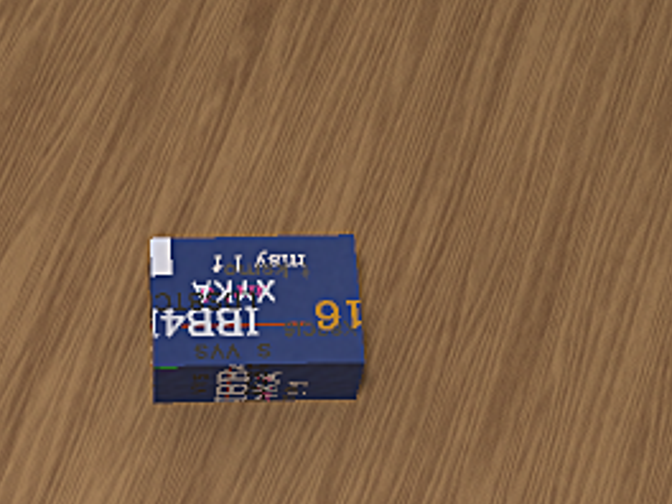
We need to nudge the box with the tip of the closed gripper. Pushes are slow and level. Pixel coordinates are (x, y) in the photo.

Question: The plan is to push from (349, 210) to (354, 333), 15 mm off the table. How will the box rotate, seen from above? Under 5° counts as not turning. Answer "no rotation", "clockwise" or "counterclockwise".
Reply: clockwise
